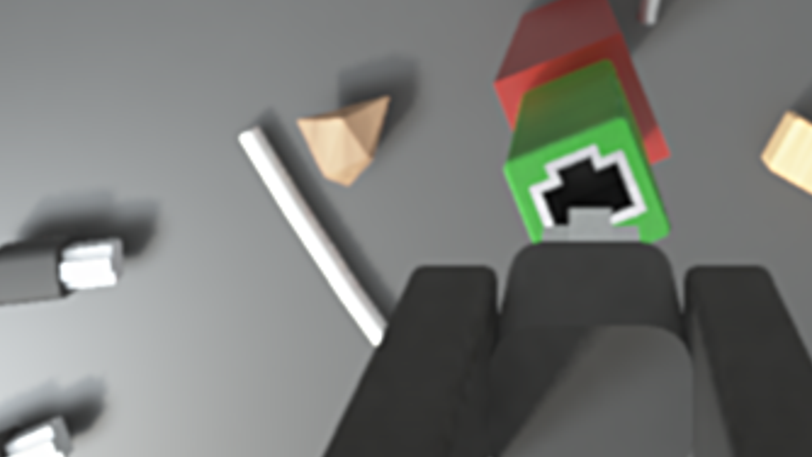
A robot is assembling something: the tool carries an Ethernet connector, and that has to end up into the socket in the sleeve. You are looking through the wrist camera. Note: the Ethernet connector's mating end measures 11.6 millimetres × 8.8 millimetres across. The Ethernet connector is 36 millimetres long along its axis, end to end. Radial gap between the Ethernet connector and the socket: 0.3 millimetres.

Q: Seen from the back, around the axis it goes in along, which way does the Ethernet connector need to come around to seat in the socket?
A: Counterclockwise

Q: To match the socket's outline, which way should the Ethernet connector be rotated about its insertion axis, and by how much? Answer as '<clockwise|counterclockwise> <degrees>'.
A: counterclockwise 21.9

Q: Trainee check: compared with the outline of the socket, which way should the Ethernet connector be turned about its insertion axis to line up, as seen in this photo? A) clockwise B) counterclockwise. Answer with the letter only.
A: B
